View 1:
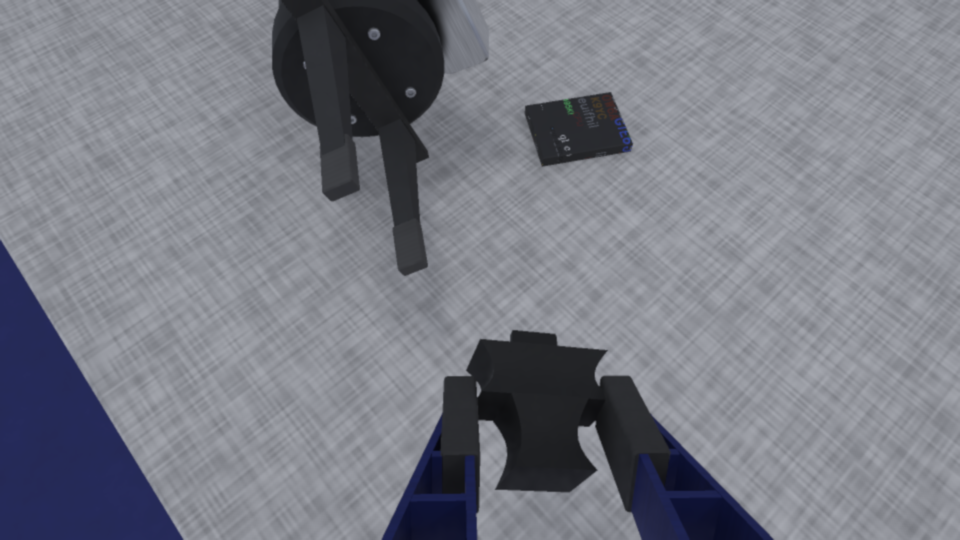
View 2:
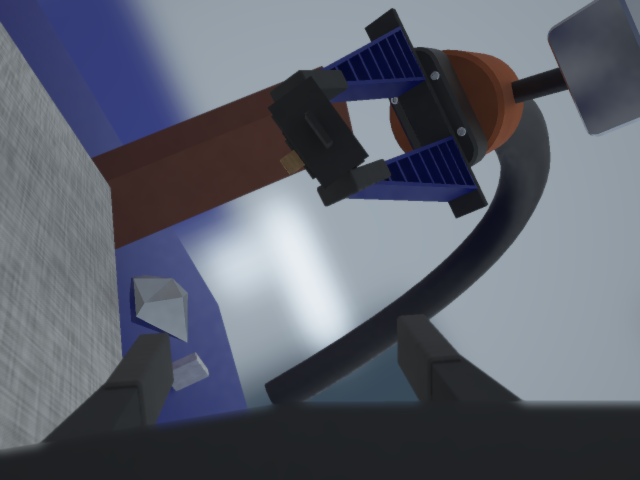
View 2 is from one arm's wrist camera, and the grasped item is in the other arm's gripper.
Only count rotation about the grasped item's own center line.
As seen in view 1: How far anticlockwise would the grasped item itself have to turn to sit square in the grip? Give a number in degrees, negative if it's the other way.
+10
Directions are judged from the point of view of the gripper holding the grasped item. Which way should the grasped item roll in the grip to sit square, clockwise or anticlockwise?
Anticlockwise
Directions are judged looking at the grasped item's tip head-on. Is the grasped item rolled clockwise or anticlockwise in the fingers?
Anticlockwise
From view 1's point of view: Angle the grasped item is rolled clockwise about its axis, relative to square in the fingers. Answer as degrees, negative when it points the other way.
+10
